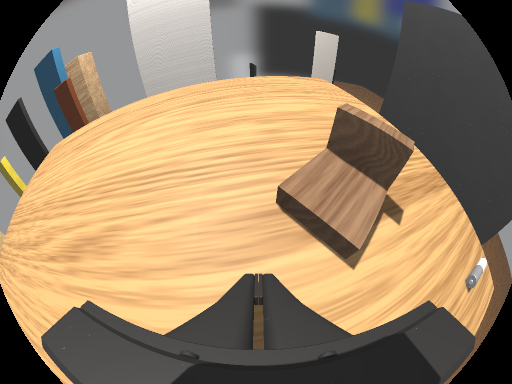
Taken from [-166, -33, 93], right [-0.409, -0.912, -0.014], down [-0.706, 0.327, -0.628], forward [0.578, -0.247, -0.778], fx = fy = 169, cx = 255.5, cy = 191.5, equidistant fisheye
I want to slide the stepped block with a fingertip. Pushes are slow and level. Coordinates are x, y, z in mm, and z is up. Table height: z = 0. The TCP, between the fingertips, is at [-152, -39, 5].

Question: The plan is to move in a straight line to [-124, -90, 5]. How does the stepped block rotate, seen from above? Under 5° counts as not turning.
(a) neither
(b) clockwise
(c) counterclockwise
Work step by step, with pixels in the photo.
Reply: The push goes from [258, 277] to [311, 202].
In the photo, it goes mostly up.
The center of mass is at [352, 172]. Projected to the push's height, it's at [346, 184].
The push's line passes left of the center of mass.
Pushing up, left of the center of mass, turns it clockwise.
Answer: b
